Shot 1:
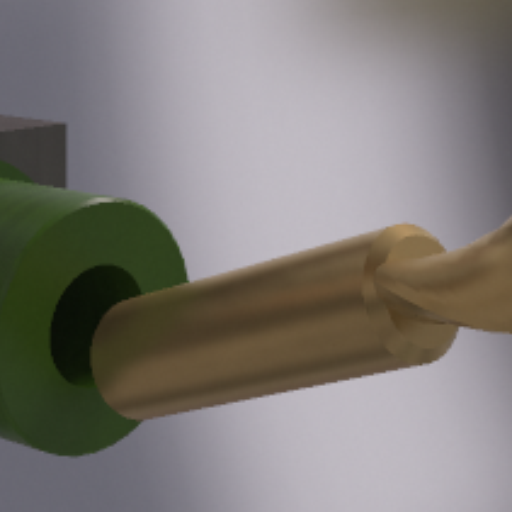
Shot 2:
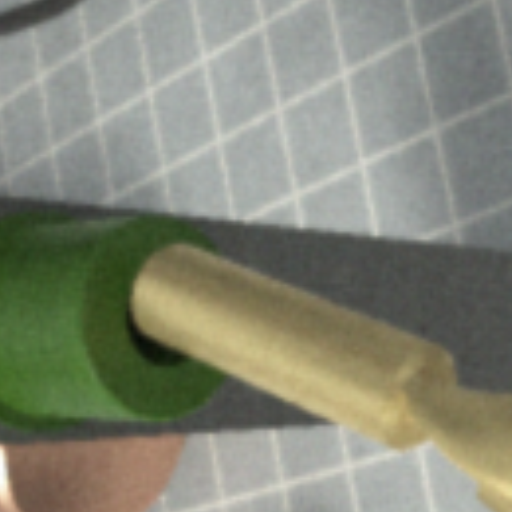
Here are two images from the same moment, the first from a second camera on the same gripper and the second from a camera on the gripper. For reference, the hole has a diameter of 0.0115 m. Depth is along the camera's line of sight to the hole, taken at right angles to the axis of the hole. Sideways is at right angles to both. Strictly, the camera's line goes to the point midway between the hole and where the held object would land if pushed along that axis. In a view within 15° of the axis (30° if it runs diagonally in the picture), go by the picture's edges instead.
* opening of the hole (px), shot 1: [98, 326]
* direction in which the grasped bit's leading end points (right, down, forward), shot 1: [-0.71, 0.31, 0.63]
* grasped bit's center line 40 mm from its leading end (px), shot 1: [433, 288]
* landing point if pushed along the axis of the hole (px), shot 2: [151, 289]
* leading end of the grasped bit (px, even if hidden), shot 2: [165, 288]
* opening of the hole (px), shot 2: [165, 318]

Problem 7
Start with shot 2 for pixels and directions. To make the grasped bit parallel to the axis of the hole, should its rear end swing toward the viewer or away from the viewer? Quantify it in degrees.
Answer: toward, 1.8°

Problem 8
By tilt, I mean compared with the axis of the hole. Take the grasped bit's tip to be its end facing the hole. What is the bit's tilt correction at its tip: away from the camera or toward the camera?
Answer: The tip needs 1.8° away from the camera.

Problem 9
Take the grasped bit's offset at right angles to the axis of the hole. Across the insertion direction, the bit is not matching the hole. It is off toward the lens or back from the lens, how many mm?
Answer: Toward the lens, 1.9 mm.

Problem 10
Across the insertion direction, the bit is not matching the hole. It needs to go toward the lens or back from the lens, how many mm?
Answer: Back from the lens, 1.9 mm.
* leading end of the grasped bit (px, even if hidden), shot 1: [133, 360]
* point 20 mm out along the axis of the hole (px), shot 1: [248, 362]
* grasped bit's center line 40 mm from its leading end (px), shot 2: [437, 406]

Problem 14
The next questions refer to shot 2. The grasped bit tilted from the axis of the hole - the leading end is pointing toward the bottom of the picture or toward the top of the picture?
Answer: up

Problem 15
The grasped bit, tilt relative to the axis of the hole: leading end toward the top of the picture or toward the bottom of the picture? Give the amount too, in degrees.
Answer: up, 18.4°
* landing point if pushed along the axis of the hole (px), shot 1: [116, 355]

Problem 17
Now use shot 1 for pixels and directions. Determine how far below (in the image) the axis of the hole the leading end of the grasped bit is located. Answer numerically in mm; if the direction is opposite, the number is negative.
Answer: 2.2

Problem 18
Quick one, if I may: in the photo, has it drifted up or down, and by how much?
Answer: Down, 2.2 mm
